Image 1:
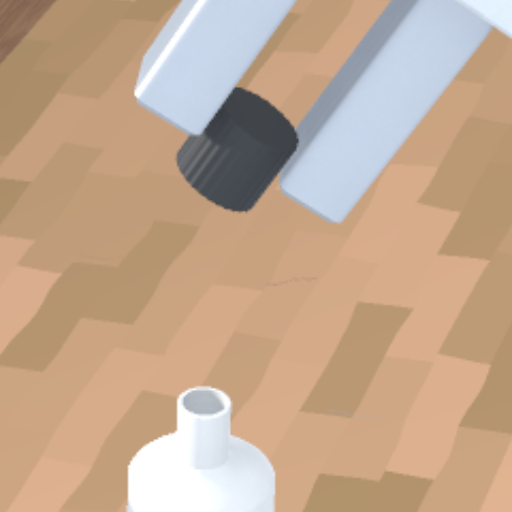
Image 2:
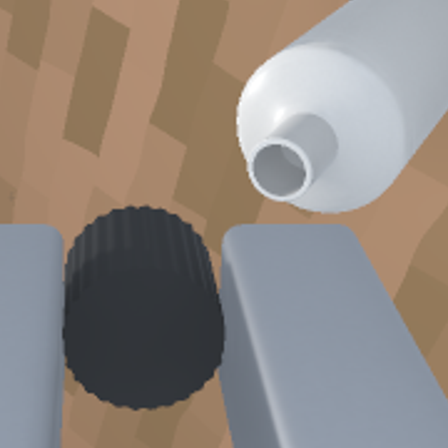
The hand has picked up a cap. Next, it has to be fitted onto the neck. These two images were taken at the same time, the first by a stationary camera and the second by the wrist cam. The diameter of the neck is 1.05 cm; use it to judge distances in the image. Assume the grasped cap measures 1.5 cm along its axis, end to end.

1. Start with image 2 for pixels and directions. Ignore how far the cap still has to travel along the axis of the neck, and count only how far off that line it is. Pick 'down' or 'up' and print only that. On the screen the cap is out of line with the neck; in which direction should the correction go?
down
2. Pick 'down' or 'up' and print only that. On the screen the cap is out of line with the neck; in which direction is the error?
up
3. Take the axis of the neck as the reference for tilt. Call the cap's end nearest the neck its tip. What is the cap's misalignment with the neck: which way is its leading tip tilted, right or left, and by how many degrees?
Left, 30.1 degrees
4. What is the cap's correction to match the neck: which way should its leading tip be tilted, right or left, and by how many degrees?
Right, 30.1 degrees
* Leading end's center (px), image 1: [215, 179]
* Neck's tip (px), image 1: [204, 402]
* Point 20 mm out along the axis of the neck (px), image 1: [207, 316]
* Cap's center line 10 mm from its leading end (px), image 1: [244, 139]
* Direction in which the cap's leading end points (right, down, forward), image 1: [-0.58, 0.65, 0.49]
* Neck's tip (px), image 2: [278, 170]
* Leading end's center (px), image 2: [138, 272]
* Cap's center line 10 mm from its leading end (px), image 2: [141, 315]
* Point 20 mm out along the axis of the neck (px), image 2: [226, 221]
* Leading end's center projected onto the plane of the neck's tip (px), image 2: [282, 139]
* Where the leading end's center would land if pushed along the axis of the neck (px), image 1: [208, 386]
